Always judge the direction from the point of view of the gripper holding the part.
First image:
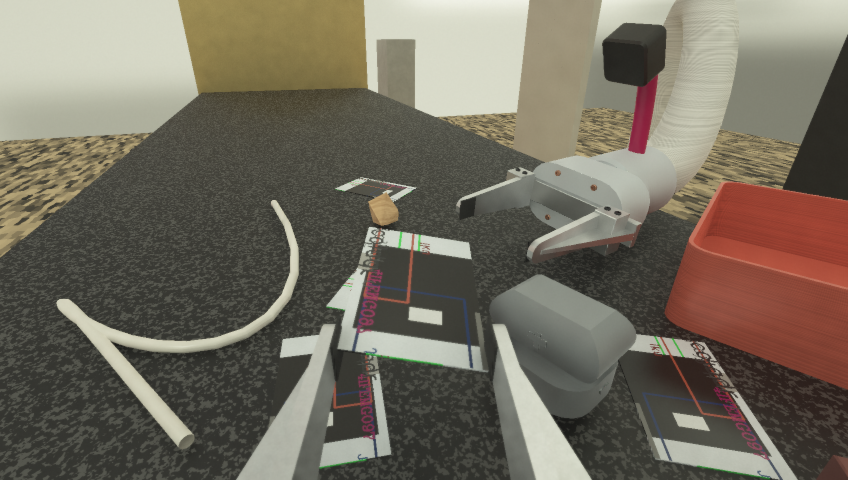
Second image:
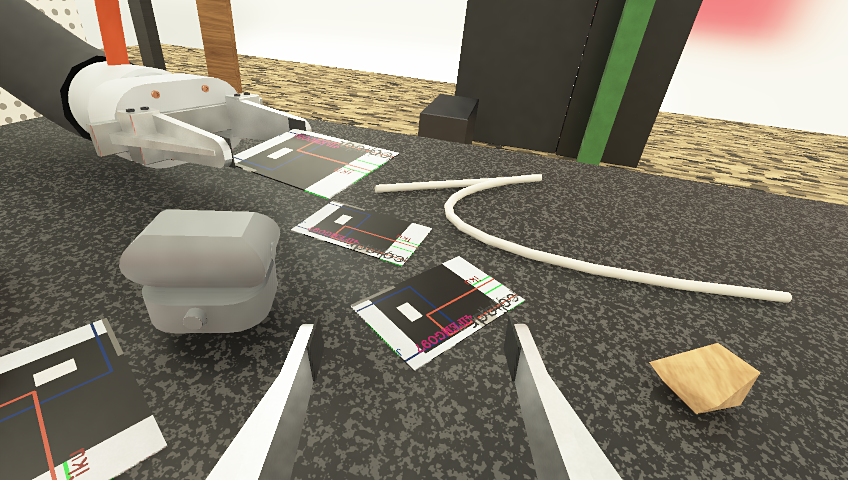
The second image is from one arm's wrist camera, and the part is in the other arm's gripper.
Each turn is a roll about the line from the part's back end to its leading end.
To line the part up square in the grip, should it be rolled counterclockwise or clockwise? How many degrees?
9 deg counterclockwise
